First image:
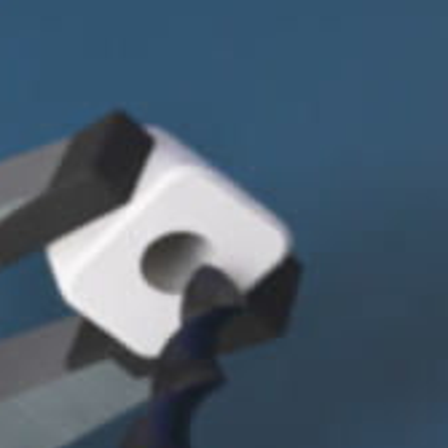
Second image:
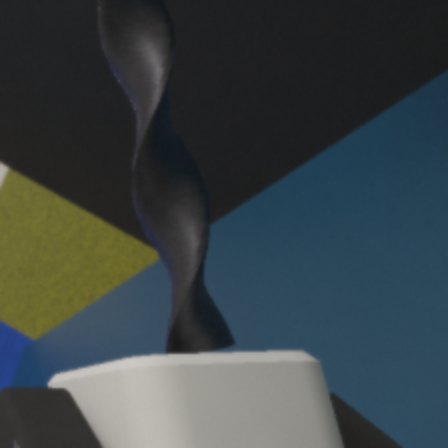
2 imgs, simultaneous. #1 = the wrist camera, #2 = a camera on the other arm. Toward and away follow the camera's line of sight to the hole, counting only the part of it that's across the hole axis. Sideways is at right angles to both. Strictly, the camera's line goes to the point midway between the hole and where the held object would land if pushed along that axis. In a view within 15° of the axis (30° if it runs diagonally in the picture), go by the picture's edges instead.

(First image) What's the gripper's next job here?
Tilt the grasped cutter's tail end 19 degrees right and 10 degrees up in the image, pivoting on its leading end. Shift the grasped cutter 4.1 mm left and 1.7 mm up in the image. Then slide it straight in.
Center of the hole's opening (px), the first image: (178, 263)
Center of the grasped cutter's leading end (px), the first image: (220, 285)
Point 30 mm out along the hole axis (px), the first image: (265, 377)
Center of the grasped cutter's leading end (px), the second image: (200, 347)
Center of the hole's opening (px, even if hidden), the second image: (162, 365)
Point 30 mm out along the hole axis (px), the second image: (101, 62)
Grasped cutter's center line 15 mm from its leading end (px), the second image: (166, 183)
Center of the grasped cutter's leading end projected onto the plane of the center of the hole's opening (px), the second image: (204, 365)
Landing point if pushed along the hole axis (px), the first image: (216, 281)
